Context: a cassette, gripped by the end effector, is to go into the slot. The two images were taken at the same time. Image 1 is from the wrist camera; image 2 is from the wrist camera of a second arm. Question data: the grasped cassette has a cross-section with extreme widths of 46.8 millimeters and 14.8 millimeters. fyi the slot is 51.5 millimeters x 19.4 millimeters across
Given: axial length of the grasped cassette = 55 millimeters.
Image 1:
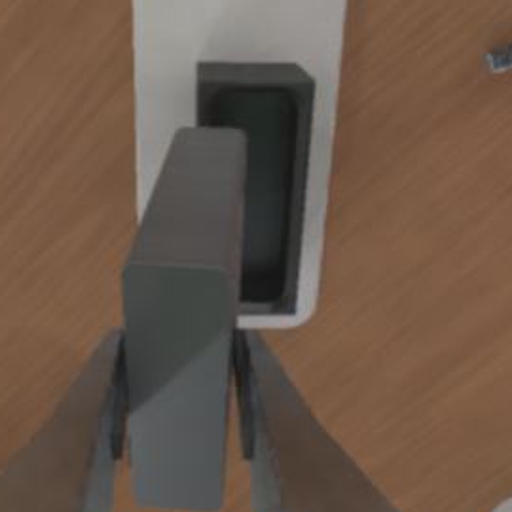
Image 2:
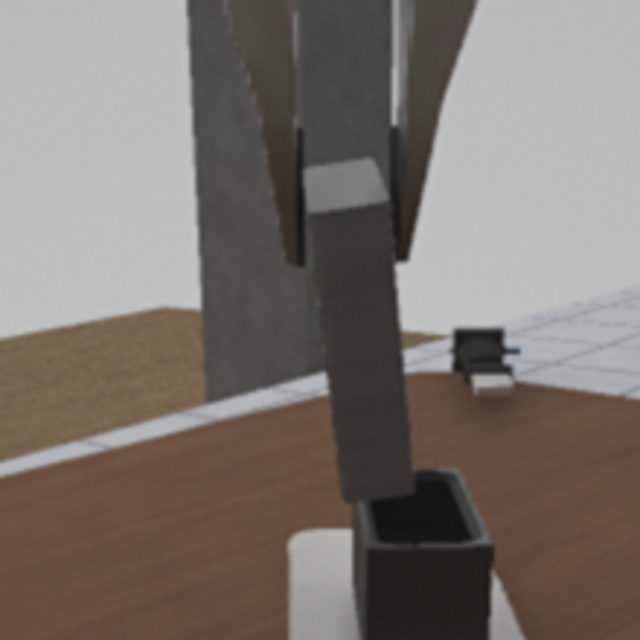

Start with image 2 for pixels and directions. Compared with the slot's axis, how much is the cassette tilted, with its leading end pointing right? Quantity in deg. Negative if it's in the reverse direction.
6

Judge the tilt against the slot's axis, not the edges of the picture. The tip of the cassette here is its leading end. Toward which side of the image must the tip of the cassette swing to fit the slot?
Left

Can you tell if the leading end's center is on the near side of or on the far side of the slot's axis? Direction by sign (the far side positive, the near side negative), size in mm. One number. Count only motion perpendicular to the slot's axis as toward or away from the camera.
-2.5

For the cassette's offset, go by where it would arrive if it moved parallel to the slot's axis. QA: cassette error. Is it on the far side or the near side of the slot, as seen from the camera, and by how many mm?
Near side, 2.5 mm

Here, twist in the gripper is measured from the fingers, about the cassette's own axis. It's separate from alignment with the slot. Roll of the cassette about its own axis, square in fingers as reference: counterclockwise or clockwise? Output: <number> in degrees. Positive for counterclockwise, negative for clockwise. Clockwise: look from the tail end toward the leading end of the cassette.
0

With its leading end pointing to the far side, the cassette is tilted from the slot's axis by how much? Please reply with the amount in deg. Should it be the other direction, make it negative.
7

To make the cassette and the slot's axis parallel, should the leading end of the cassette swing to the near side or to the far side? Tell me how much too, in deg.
Near side, 7°
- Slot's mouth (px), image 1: (250, 207)
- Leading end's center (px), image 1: (208, 231)
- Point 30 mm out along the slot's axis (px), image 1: (264, 259)
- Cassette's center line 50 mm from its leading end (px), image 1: (180, 380)
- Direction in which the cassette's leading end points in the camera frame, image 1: [0.11, -0.50, 0.86]
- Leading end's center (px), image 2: (371, 457)
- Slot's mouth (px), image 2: (416, 504)
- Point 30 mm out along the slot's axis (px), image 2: (420, 363)
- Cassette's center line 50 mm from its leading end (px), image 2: (345, 210)
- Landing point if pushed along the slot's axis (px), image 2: (370, 507)
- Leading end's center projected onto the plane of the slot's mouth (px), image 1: (207, 214)

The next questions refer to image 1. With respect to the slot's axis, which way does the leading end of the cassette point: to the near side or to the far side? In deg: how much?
Near side, 5°

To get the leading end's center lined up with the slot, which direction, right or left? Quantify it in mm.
Right, 10.2 mm

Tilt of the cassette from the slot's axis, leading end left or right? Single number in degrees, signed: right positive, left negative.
8

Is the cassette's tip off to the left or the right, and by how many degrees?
The right, 8°
